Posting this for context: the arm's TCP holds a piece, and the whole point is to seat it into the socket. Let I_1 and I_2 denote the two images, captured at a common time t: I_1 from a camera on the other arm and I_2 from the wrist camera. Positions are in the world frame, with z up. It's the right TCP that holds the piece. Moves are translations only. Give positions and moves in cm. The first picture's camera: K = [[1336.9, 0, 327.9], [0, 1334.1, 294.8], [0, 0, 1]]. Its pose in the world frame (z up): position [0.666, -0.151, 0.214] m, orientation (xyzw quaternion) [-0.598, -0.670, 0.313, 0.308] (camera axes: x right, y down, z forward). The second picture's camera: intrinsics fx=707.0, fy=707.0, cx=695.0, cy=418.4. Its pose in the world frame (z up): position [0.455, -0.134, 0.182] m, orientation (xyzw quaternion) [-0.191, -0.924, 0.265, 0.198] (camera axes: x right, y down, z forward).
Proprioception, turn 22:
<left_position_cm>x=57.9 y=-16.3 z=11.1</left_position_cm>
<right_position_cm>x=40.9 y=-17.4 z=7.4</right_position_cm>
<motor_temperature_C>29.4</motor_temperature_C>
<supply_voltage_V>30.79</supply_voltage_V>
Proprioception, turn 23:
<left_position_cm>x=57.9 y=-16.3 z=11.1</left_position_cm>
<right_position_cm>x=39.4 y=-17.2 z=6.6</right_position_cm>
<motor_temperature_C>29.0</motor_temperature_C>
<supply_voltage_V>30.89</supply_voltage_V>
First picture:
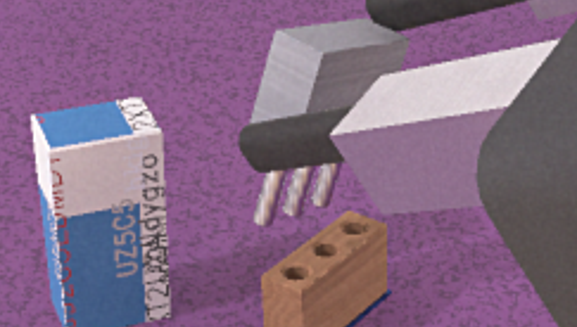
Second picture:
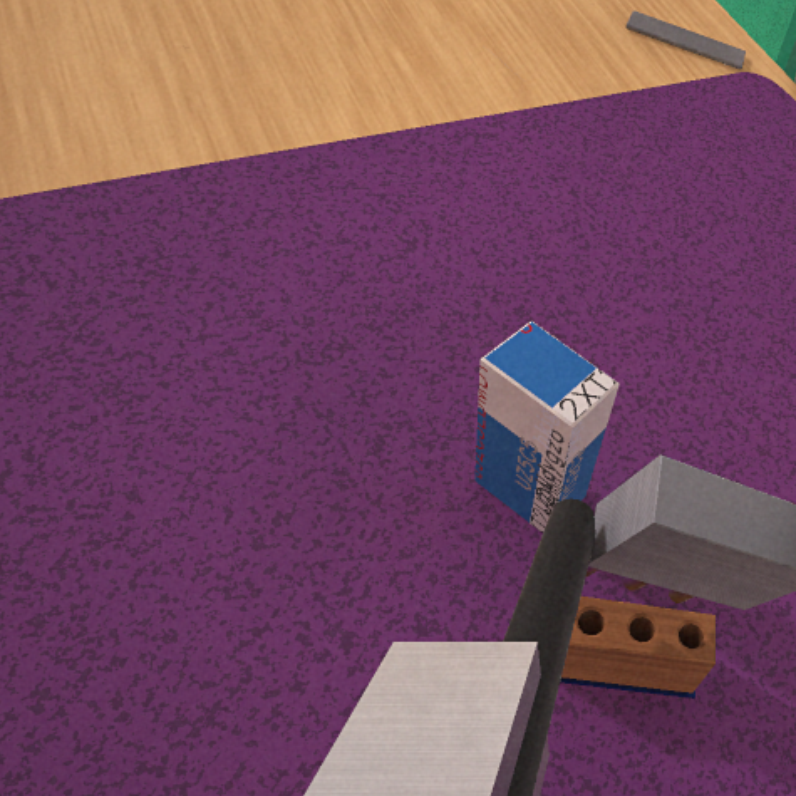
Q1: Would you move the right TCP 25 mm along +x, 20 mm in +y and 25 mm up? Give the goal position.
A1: x=41.9 y=-15.2 z=9.1
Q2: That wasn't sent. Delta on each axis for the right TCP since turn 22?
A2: x=-1.5 y=0.2 z=-0.8
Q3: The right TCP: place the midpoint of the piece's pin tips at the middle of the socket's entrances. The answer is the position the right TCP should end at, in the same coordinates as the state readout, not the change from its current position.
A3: x=39.3 y=-16.4 z=5.5
